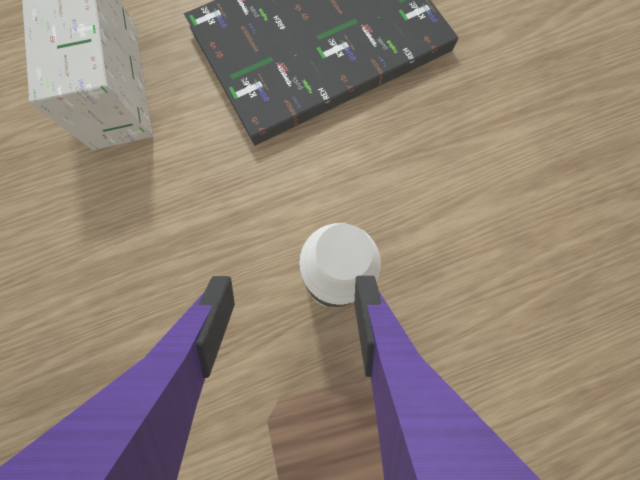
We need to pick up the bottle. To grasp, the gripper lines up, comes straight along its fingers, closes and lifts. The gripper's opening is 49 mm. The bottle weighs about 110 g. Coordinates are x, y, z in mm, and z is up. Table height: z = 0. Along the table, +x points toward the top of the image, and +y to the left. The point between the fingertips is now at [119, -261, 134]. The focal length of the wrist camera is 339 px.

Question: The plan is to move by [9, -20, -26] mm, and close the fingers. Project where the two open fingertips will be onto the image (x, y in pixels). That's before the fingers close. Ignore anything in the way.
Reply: [288, 276] and [388, 276]

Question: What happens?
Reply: It slips out as the fingers close.
